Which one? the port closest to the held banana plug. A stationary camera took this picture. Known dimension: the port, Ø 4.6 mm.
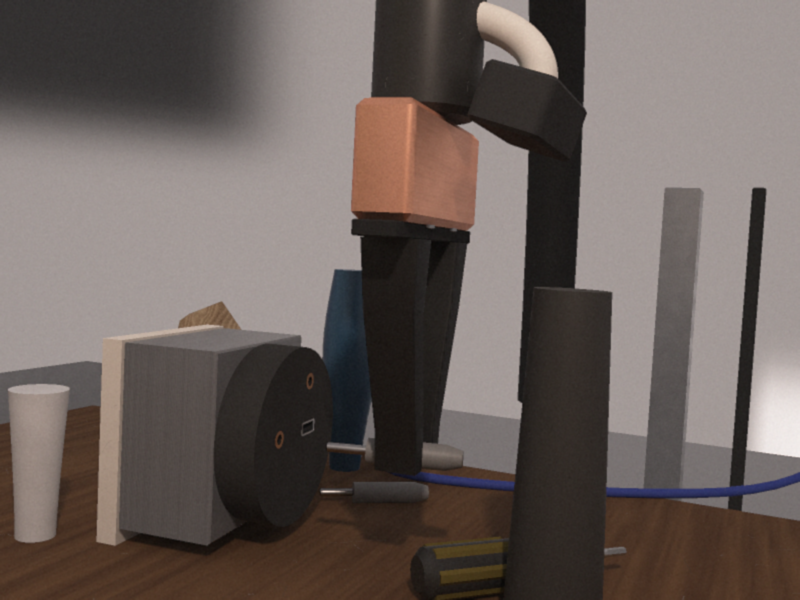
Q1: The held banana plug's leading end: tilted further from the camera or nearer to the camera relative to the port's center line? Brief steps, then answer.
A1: If it were straight, the held banana plug would be seen about 68° from end-on
It's seen about 77° from end-on
Its back end leans 77 - 68 = 9° further from the camera, so its leading end points nearer to the camera
Final answer: Nearer
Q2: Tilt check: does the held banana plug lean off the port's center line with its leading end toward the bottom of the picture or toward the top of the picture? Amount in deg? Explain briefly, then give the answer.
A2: Leading end at (326, 446)
50 mm back along its center line: (442, 457)
If it were straight, that would be at (438, 462)
The difference has a component of 5.4 px toward the top of the picture
At about 2.45 px/mm, that's 5.4 / 2.45 = 2.2 mm
Its back end leans asin(2.2 / 50) = 3° that way, so its leading end points toward the bottom of the picture
Final answer: 3° down
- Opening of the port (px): (279, 439)
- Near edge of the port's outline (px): (277, 439)
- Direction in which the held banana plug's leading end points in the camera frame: [-0.99, -0.06, 0.16]
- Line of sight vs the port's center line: 64°
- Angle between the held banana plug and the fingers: 90°
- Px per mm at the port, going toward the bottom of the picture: 2.3
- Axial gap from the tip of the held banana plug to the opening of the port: 22.5 mm
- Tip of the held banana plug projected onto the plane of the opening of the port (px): (279, 440)
